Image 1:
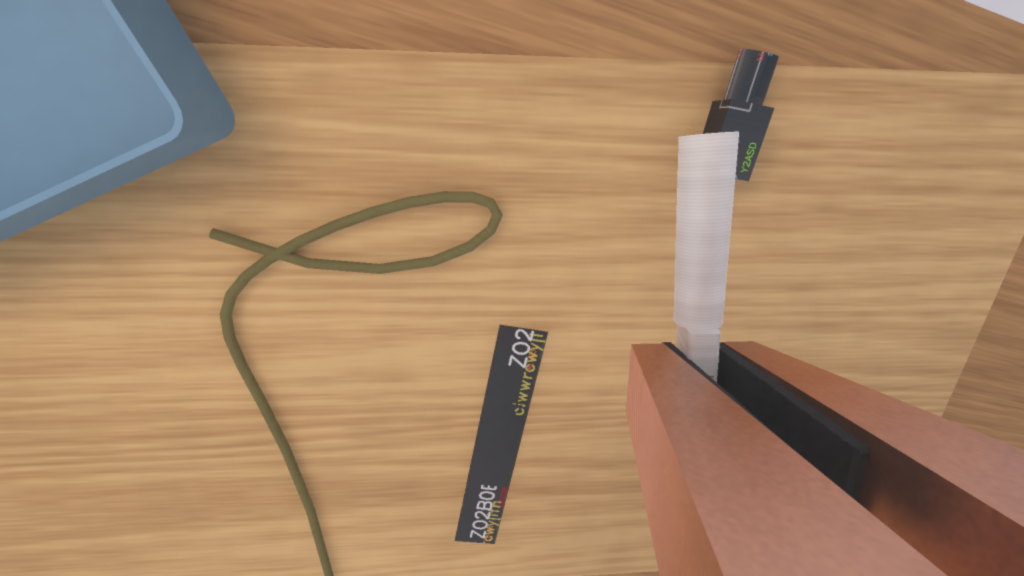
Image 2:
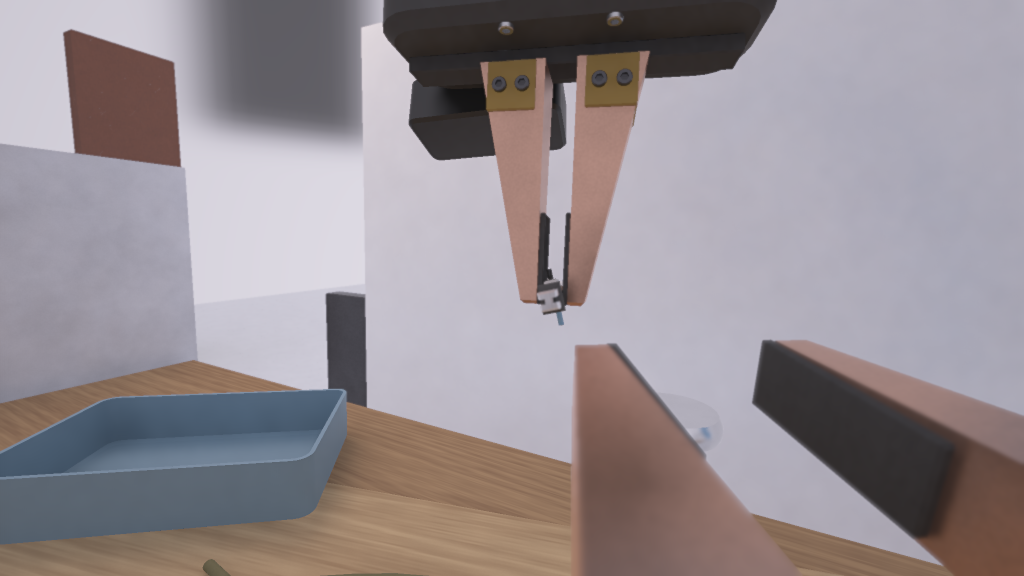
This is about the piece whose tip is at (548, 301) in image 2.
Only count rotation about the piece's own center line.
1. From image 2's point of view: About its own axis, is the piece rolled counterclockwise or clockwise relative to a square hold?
Counterclockwise
